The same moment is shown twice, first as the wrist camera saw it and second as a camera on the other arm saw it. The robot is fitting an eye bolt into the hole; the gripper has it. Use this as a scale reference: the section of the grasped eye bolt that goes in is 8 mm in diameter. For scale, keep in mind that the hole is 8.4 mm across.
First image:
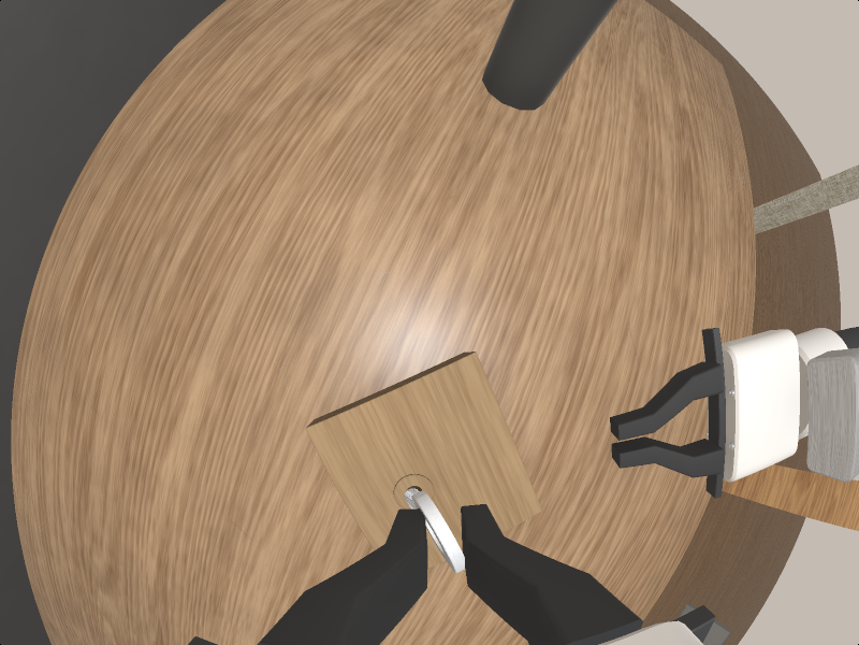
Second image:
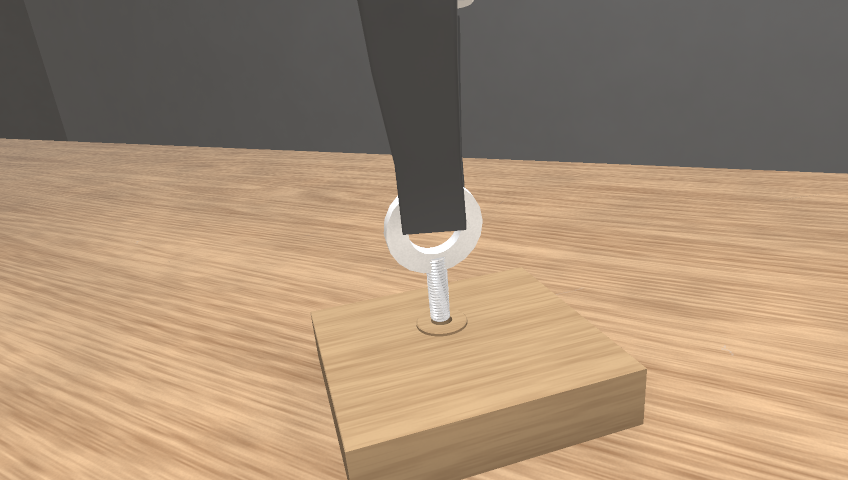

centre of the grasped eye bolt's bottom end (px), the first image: [412, 495]
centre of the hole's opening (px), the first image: [414, 493]
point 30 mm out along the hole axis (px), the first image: [421, 521]
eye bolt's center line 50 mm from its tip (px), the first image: [447, 544]
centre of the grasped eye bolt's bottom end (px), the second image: [440, 316]
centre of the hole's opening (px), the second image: [441, 319]
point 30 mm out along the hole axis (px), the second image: [435, 249]
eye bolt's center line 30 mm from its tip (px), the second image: [435, 251]
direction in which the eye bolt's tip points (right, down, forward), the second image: [0.08, 0.86, 0.50]
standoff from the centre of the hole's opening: 1.0 mm
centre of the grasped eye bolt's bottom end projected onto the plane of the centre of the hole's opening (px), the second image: [440, 318]
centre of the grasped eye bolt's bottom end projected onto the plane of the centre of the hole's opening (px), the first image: [411, 494]
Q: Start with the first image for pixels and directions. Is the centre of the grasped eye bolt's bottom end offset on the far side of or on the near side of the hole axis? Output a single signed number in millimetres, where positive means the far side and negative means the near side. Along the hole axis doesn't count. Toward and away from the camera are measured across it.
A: 0.3
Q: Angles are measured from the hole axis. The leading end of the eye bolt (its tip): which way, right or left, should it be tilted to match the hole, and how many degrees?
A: Right, 9°
